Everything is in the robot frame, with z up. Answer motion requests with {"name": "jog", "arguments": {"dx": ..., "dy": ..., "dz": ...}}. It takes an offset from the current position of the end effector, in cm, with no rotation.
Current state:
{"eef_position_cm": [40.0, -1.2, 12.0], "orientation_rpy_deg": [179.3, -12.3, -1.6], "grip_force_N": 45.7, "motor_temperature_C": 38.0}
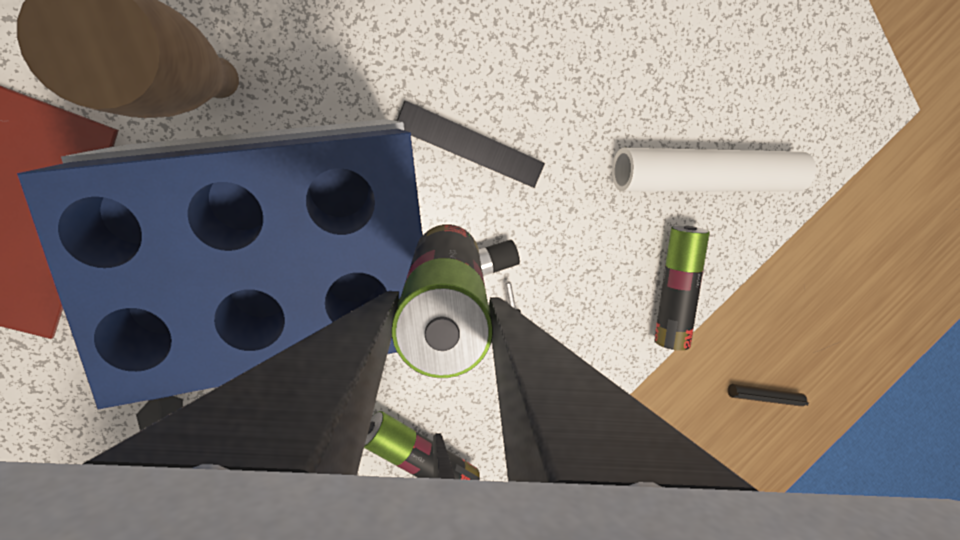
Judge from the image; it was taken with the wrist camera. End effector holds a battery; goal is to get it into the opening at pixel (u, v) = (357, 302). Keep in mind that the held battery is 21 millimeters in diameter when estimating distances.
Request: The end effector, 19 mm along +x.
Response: {"name": "jog", "arguments": {"dx": 1.9, "dy": 0.0, "dz": 0.0}}
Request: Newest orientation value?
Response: [179.3, -12.3, -1.6]
